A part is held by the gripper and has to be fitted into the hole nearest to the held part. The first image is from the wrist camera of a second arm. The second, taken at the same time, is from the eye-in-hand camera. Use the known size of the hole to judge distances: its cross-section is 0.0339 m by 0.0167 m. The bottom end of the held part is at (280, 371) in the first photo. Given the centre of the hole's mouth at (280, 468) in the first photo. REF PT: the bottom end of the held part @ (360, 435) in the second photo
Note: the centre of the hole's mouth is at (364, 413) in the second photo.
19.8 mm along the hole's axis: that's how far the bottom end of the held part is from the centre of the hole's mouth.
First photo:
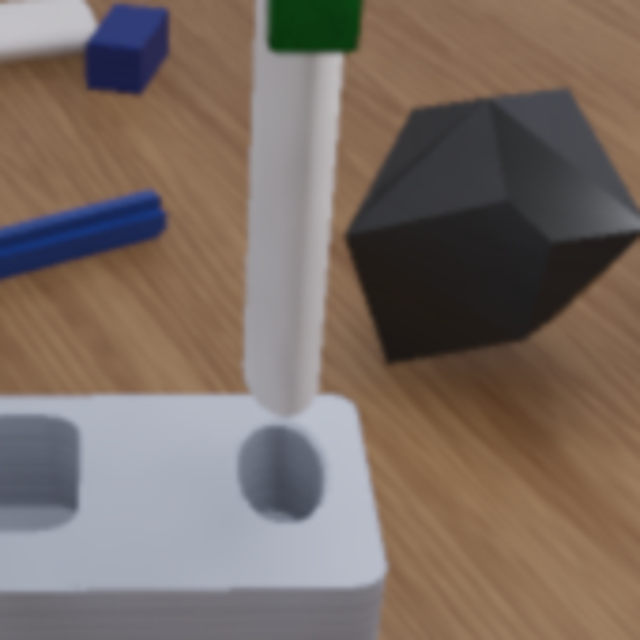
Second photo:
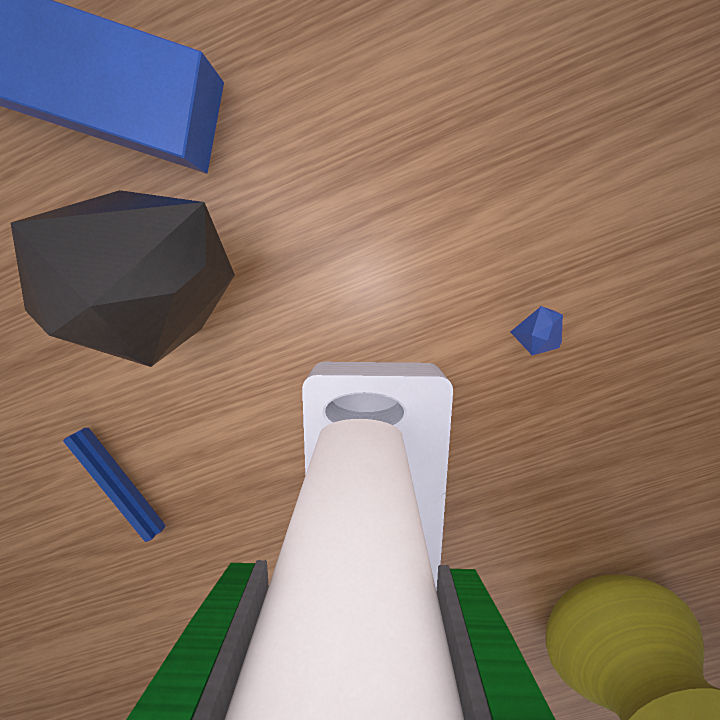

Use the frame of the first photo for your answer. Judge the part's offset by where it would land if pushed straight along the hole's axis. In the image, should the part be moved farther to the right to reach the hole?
Yes
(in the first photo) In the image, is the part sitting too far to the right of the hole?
No
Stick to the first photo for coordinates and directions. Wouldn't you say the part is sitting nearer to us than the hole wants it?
No
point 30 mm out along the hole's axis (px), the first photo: (288, 322)
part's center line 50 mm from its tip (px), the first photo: (296, 88)
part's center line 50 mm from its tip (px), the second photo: (355, 538)
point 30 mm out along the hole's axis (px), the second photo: (363, 447)
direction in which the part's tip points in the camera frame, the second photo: [0.03, -0.23, 0.97]
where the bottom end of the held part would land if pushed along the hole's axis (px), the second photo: (362, 414)
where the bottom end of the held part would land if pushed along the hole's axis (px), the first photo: (276, 465)
